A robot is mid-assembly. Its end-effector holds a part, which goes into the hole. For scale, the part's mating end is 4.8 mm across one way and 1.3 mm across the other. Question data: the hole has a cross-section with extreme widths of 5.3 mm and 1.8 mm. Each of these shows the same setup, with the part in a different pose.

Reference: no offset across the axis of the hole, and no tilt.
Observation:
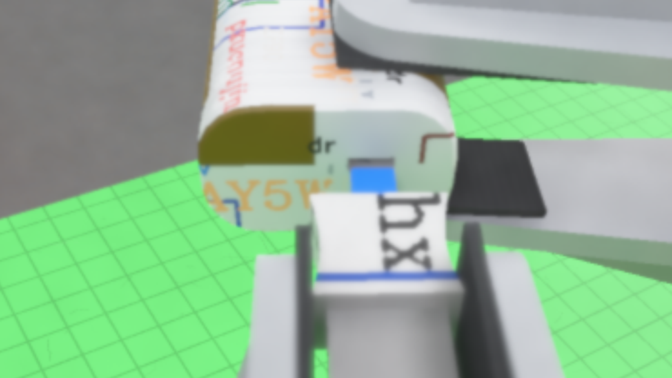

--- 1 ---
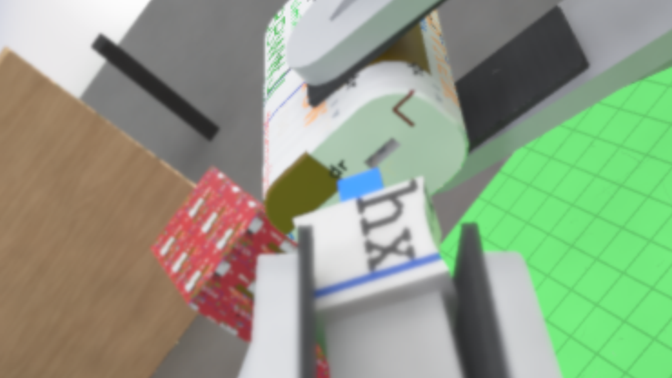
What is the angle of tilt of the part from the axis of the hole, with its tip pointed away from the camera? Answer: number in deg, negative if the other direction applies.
+1

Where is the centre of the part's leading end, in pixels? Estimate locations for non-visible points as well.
(359, 178)

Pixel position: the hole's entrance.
(382, 153)

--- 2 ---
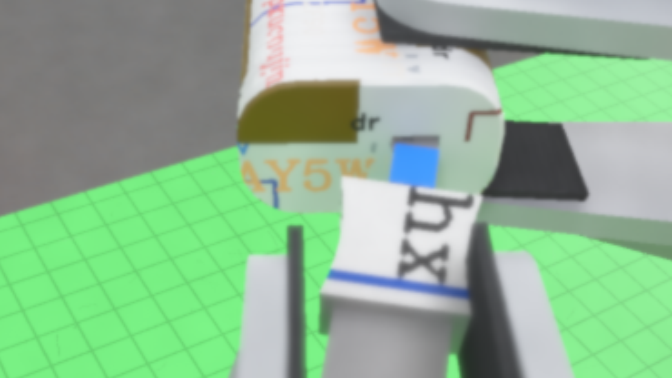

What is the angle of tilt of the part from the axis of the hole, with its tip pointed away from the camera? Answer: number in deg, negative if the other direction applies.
-9

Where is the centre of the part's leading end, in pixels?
(416, 150)

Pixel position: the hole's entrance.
(415, 142)

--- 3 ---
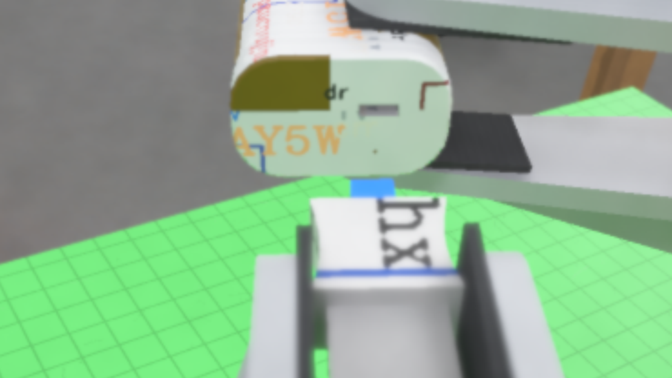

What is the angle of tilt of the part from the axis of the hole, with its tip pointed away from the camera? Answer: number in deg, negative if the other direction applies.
0

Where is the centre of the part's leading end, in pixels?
(371, 184)

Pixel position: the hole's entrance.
(378, 110)

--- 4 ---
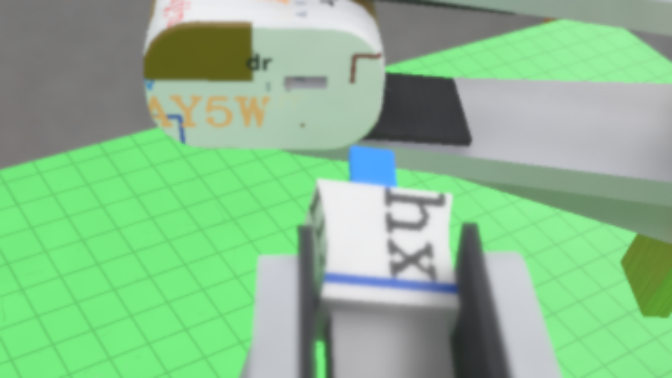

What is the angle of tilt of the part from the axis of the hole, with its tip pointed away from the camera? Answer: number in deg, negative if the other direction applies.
-9

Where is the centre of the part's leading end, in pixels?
(370, 152)

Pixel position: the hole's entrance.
(305, 82)

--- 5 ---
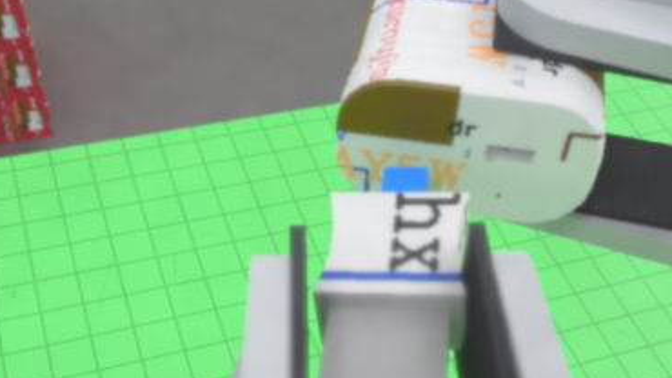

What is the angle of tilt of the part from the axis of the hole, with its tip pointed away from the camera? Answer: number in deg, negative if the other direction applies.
+3

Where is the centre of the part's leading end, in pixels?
(405, 171)

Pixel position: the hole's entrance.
(510, 154)

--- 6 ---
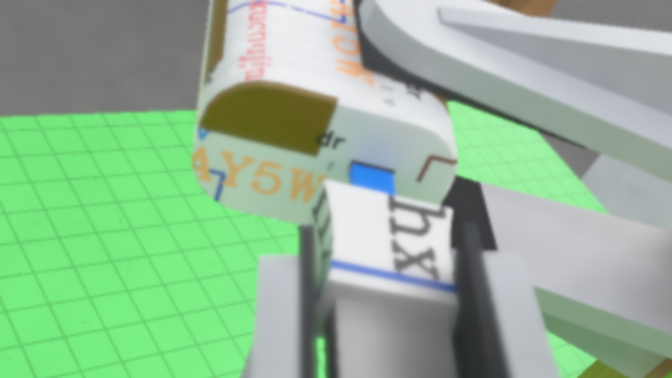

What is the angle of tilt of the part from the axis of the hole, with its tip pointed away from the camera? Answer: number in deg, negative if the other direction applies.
0

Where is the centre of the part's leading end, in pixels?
(370, 172)

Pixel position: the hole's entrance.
(371, 170)

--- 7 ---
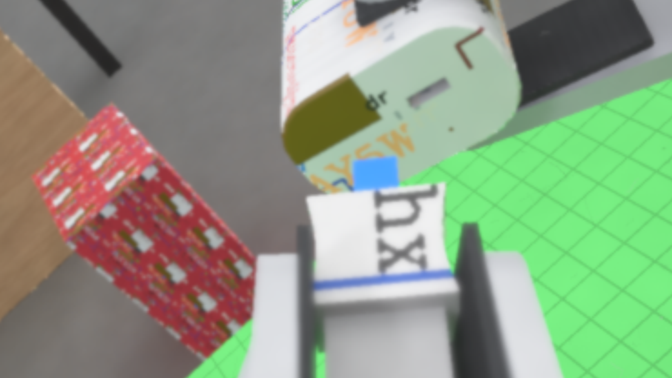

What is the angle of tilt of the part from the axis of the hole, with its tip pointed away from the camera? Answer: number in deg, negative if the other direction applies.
-3

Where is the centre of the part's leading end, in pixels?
(374, 162)

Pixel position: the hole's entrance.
(428, 93)
